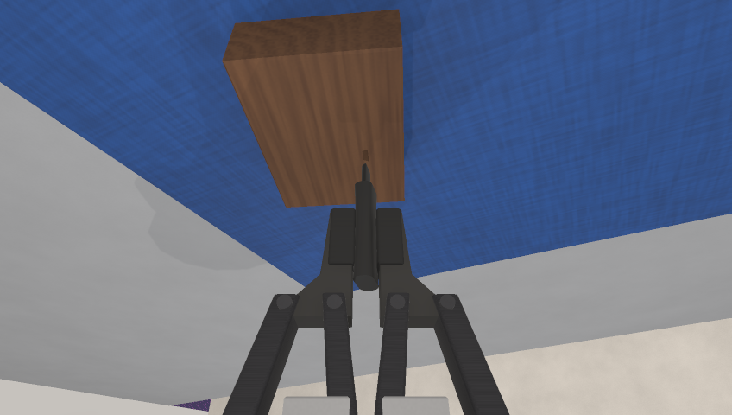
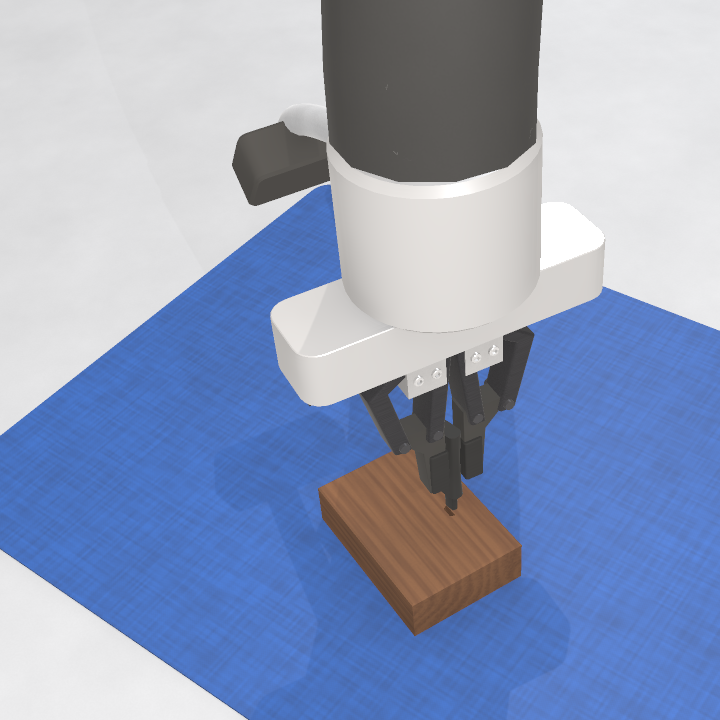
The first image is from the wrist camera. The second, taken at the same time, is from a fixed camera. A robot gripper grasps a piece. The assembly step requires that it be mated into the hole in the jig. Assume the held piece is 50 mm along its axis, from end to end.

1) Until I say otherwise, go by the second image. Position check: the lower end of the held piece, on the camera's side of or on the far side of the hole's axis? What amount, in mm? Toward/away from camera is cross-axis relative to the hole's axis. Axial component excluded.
camera's side, 2 mm

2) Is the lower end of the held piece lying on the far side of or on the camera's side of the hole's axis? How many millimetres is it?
camera's side, 2 mm

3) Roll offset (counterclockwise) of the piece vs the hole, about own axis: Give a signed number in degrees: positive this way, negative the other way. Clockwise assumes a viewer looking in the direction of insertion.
11

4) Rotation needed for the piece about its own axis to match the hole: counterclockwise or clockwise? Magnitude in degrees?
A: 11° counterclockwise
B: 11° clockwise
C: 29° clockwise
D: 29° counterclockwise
B

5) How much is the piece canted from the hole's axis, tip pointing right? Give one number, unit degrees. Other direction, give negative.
0

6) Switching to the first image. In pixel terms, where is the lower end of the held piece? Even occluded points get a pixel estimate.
(365, 167)

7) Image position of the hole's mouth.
(365, 155)

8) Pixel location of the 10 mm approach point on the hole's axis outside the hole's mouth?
(365, 174)

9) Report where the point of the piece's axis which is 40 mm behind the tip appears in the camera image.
(366, 256)

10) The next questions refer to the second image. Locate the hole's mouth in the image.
(448, 511)

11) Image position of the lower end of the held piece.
(450, 507)

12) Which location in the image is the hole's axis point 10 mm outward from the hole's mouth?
(448, 496)

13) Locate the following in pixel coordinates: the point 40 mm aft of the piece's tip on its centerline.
(448, 445)

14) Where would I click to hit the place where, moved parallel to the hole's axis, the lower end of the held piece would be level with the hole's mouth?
(451, 514)

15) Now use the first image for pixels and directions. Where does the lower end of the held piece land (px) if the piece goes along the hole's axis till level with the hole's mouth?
(365, 158)
